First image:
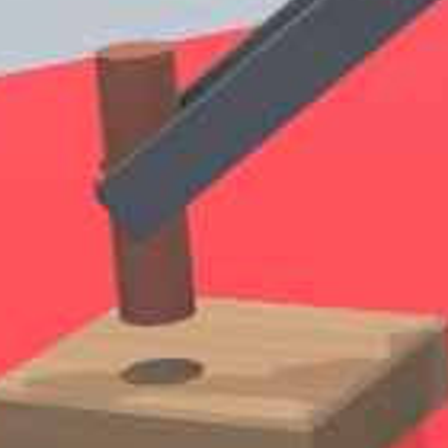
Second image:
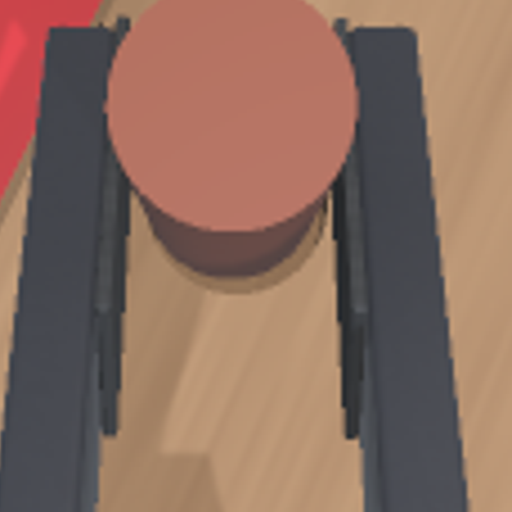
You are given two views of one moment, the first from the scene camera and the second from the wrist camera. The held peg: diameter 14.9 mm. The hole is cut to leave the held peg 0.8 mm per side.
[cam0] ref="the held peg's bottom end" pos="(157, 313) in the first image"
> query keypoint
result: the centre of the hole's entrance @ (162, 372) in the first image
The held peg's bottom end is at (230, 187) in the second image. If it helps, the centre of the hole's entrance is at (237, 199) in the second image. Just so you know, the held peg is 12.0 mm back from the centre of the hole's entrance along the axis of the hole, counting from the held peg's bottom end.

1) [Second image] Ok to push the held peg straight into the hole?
Yes. It's lined up and straight, so guide it straight in.
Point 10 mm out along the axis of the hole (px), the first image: (157, 322)
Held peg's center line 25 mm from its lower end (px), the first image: (146, 187)
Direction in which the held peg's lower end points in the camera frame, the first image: [0.08, 0.93, 0.37]
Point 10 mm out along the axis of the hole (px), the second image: (237, 188)
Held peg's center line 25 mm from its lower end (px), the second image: (231, 153)
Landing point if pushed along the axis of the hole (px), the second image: (230, 200)
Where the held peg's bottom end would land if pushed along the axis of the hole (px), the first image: (162, 372)
